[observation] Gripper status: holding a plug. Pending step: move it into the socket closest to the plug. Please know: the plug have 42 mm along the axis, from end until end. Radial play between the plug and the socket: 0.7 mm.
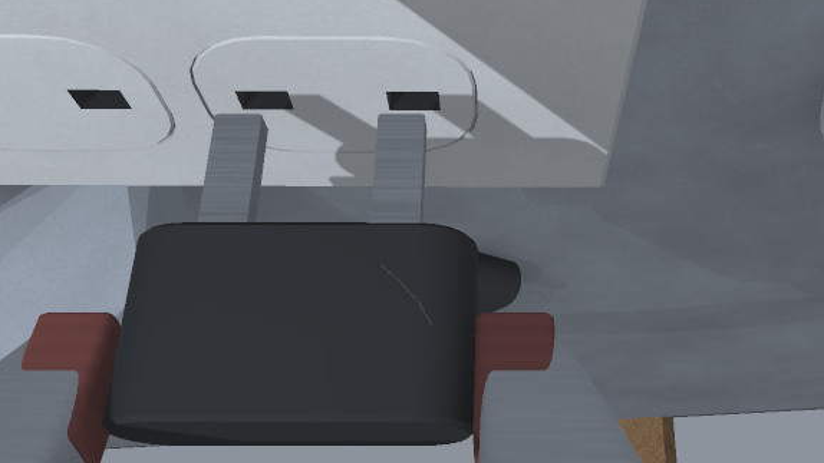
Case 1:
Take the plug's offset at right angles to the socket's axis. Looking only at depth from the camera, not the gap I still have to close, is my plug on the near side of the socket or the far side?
It's on the near side.
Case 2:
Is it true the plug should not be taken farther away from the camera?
No
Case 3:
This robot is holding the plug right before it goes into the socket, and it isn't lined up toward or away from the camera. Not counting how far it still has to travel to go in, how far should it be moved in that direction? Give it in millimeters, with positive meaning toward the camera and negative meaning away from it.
-7.4 mm
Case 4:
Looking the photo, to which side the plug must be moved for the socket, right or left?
Right
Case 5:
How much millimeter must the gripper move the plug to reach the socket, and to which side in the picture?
2.0 mm to the right
